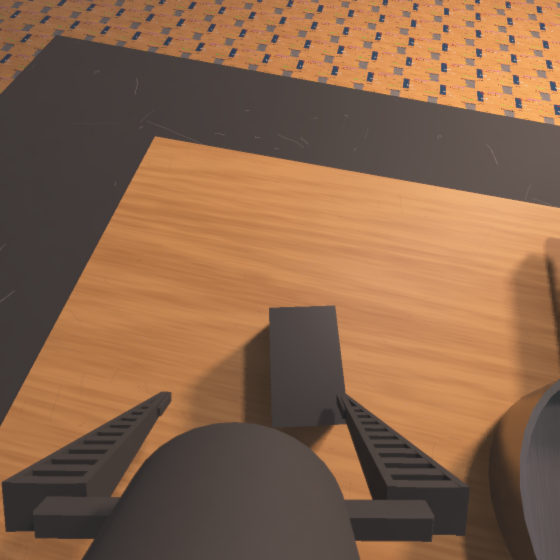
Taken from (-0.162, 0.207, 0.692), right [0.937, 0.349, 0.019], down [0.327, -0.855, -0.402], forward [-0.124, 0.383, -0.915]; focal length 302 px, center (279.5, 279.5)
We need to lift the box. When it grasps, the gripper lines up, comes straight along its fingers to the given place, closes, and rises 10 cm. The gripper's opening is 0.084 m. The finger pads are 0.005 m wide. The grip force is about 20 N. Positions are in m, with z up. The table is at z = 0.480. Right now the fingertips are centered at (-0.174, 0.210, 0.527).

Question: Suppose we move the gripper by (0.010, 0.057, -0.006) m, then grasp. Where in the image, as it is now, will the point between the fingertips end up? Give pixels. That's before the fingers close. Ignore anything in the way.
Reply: (306, 307)

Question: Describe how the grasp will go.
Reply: The fingers miss it, and close on air.
